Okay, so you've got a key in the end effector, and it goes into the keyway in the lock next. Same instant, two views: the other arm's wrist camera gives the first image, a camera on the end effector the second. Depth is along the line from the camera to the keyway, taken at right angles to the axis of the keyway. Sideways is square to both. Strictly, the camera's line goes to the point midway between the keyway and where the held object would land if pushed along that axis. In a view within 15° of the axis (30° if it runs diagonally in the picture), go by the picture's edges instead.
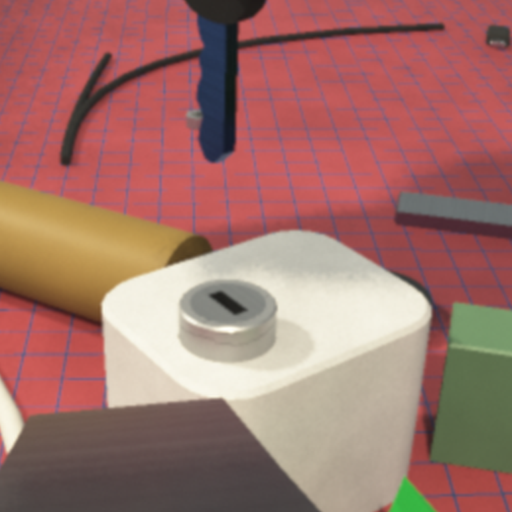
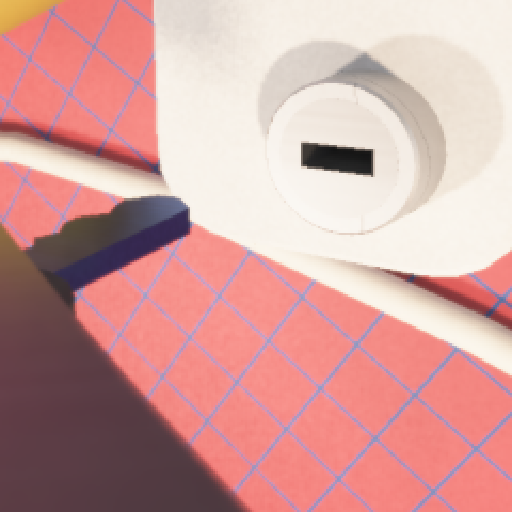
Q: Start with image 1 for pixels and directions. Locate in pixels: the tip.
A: [214, 159]
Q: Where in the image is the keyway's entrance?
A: [227, 302]
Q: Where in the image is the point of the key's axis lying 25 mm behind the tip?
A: [217, 28]
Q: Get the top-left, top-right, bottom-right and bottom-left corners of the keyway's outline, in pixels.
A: [207, 295], [221, 290], [248, 310], [234, 315]
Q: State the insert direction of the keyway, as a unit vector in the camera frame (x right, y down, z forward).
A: [0.05, 0.84, 0.54]
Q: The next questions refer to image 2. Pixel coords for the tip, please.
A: [169, 208]
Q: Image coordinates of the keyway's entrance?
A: [337, 158]
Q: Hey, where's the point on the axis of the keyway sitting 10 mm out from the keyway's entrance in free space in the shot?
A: [294, 177]
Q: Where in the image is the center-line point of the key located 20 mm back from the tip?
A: [56, 260]
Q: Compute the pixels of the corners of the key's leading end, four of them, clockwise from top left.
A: [157, 194], [179, 197], [180, 222], [159, 219]
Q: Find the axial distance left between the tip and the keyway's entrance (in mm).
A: 28 mm
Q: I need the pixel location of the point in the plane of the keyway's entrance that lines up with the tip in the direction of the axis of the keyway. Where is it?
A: [300, 152]
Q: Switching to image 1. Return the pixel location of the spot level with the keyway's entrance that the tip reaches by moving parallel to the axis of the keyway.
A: [214, 292]
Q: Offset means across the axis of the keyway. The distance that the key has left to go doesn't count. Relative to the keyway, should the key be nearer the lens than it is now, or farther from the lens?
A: Nearer
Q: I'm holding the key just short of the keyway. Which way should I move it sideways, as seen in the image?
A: Right.
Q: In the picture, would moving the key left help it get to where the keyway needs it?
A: No
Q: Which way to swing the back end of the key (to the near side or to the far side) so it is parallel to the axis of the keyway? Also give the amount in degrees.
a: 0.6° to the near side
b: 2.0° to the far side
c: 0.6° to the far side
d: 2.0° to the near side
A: b
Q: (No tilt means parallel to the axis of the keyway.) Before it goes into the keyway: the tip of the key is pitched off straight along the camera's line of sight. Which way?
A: Away from the lens
